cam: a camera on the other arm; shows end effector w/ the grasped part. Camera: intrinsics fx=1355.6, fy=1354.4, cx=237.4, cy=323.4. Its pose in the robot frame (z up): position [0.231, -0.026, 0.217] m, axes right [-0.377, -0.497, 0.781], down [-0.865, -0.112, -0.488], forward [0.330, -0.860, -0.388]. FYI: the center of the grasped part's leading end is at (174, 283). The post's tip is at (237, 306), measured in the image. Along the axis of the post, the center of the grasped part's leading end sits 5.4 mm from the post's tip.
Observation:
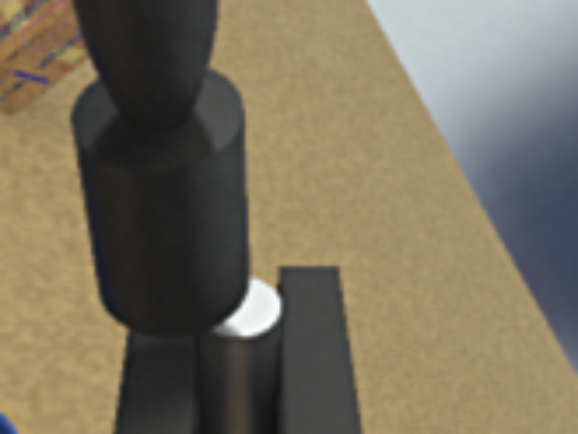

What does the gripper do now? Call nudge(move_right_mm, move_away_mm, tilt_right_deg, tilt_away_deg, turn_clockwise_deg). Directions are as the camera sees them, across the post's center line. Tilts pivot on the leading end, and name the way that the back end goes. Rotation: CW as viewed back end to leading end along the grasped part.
nudge(5.6, 2.6, 2, 3, 0)
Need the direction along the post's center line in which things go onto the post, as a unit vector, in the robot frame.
[-0.38, -0.69, -0.62]
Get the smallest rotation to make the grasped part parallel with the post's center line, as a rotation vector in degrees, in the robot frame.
[3, 1, -2]
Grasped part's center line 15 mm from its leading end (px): (161, 150)
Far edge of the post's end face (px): (236, 276)
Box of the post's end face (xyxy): [195, 277, 280, 336]
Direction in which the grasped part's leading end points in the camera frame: [0.03, 0.67, 0.74]
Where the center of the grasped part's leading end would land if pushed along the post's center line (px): (176, 327)
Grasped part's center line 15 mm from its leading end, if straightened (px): (168, 143)
